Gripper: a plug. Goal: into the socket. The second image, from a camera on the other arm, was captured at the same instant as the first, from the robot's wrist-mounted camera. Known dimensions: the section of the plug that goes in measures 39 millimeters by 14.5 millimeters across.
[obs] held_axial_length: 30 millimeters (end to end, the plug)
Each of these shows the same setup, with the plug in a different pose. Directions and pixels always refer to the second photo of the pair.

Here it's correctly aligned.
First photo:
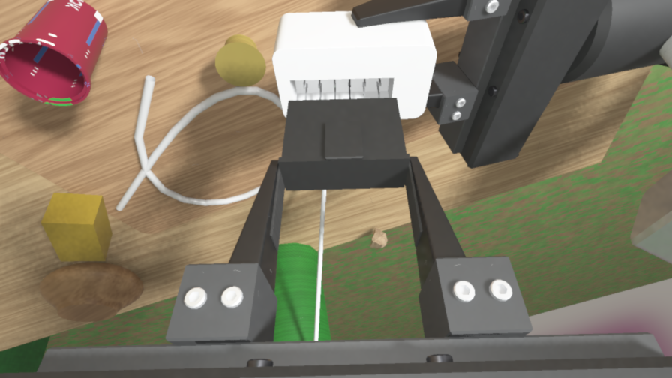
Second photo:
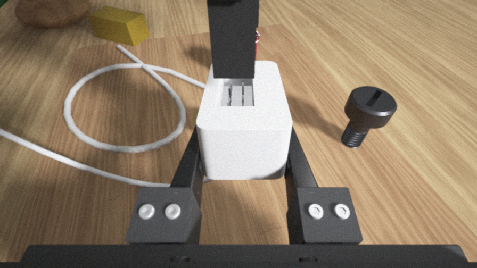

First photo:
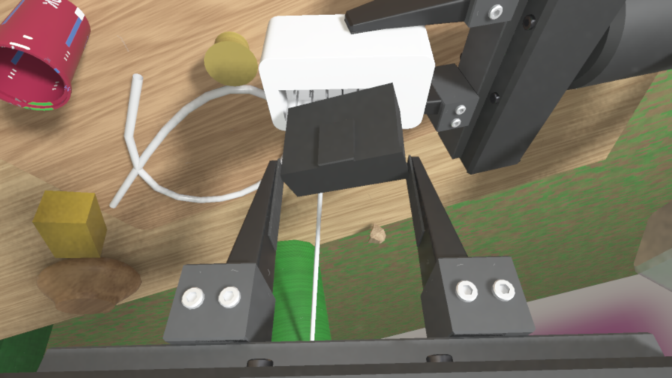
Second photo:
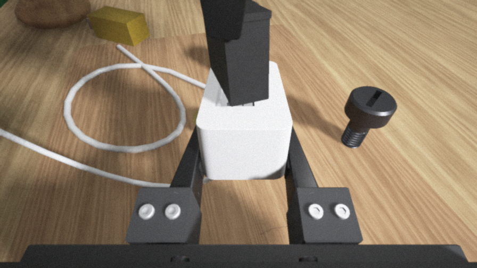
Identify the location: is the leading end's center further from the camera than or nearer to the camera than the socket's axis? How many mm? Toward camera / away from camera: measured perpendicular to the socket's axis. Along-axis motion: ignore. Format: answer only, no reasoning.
Nearer, 4 mm

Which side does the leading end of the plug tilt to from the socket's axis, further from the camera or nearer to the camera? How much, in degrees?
Nearer, 1 degree

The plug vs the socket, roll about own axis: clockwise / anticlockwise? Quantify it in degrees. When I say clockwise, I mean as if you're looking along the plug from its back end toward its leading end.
Anticlockwise, 17 degrees

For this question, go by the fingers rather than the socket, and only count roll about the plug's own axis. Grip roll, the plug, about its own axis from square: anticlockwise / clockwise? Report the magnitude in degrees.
Anticlockwise, 17 degrees

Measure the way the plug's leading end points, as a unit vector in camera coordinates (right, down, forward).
[0.05, 0.79, 0.62]

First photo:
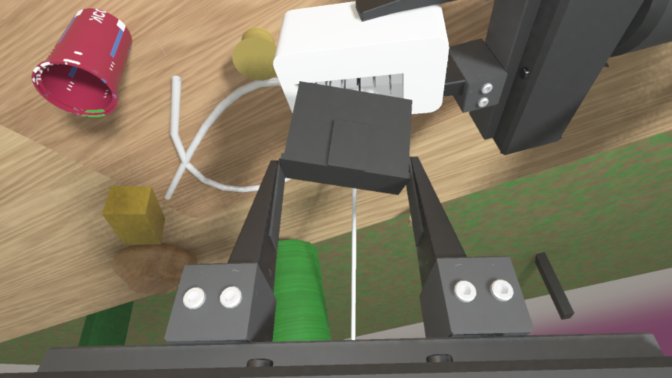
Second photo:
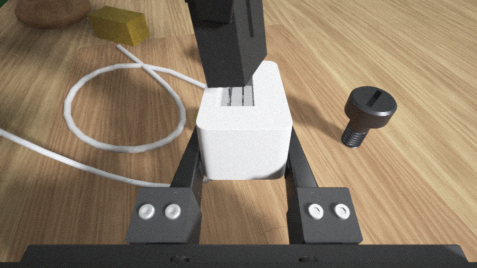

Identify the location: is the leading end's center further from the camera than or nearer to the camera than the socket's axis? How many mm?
Nearer, 2 mm

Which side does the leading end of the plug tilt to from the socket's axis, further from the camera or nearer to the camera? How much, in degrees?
Nearer, 7 degrees

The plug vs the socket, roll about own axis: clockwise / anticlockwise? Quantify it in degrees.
Clockwise, 16 degrees

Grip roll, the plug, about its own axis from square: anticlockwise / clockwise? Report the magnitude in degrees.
Clockwise, 7 degrees

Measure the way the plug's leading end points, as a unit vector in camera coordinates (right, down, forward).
[0.14, 0.84, 0.53]

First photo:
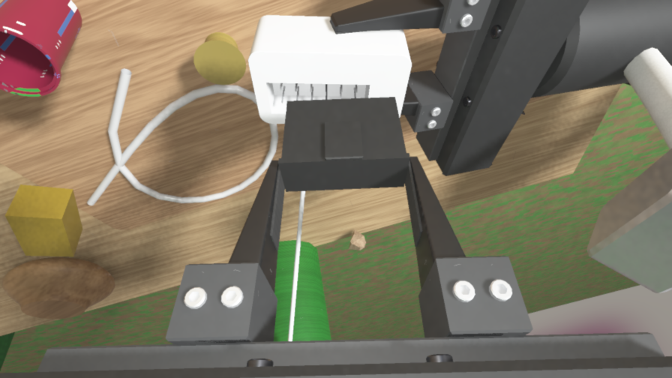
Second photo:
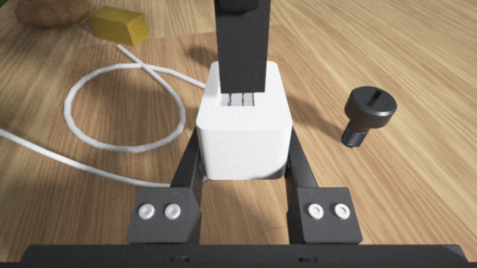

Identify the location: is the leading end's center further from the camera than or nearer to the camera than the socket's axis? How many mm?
Nearer, 9 mm

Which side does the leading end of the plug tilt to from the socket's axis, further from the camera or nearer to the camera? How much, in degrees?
Further, 1 degree

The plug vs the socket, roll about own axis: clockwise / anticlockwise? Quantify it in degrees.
Anticlockwise, 3 degrees

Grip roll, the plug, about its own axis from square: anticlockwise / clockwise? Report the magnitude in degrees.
0 degrees

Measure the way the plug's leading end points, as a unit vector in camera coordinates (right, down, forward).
[0.00, 0.77, 0.64]

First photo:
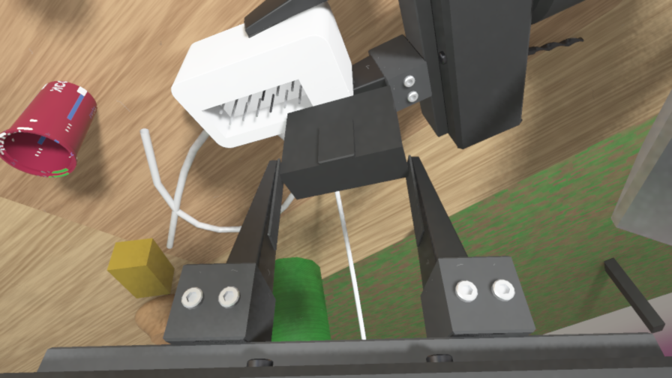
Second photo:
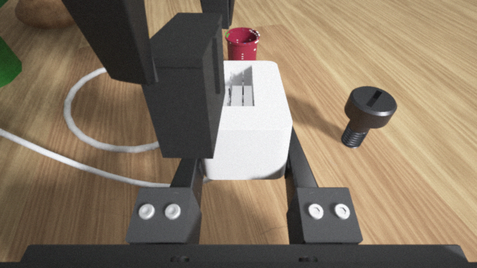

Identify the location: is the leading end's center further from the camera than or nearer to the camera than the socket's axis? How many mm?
Nearer, 27 mm

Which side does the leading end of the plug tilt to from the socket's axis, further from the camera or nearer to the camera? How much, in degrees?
0 degrees

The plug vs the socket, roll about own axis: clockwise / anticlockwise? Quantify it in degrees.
Clockwise, 2 degrees

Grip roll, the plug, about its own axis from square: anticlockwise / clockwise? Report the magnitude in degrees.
Anticlockwise, 17 degrees

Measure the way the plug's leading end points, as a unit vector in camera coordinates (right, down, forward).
[0.00, 0.78, 0.63]
